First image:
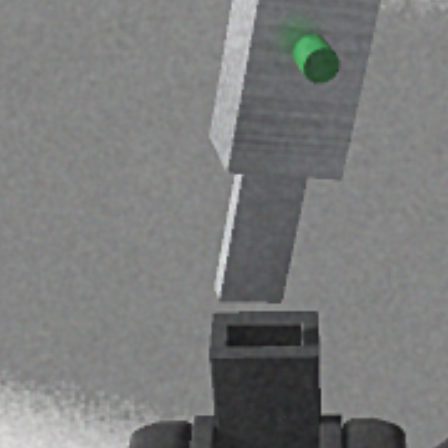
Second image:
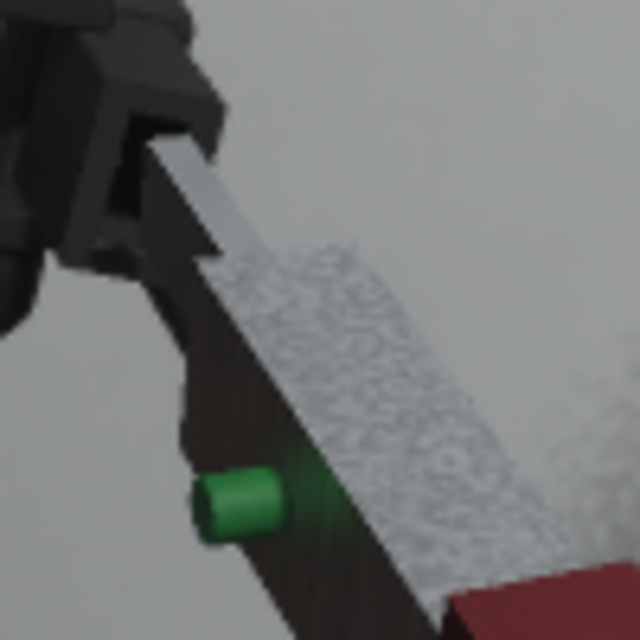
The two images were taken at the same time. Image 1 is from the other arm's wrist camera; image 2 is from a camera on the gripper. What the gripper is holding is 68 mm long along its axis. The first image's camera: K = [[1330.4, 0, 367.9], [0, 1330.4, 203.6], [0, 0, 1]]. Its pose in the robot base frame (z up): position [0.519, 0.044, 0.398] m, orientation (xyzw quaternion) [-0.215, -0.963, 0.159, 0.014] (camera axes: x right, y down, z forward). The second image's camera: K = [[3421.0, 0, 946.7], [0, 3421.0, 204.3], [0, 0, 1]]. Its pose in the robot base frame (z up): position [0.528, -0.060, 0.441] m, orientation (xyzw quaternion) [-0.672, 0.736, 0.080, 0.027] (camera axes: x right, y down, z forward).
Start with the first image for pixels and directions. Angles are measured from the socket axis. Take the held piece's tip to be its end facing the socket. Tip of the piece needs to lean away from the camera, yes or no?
Yes

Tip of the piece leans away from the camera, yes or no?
No

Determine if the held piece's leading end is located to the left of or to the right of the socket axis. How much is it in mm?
1.4 mm left

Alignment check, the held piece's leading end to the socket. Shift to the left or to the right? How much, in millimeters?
1.4 mm right

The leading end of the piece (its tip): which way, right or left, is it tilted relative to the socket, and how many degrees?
Left, 13°

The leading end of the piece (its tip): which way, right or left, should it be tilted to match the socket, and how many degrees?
Right, 13°

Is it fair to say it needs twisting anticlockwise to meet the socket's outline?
No

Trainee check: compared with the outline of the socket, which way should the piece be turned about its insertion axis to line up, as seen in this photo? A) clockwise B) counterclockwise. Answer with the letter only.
A

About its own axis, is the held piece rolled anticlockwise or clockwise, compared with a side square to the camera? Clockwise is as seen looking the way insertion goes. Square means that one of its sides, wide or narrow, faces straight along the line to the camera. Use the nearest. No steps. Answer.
Anticlockwise
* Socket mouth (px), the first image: (264, 333)
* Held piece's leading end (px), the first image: (248, 296)
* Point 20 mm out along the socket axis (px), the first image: (255, 173)
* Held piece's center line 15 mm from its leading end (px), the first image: (274, 157)
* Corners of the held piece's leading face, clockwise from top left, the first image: (214, 290), (276, 291), (282, 303), (218, 302)
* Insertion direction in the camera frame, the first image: [-0.01, 0.79, 0.61]
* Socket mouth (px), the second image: (143, 184)
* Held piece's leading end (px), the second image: (161, 187)
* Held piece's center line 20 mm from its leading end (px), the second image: (303, 400)
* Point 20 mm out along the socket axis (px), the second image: (218, 304)
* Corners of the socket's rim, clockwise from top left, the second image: (131, 114), (189, 126), (154, 253), (97, 242)
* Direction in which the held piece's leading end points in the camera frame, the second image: [-0.50, -0.51, 0.70]
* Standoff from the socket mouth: 5.3 mm
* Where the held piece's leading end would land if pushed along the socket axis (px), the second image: (142, 158)
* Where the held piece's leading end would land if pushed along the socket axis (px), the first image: (250, 336)
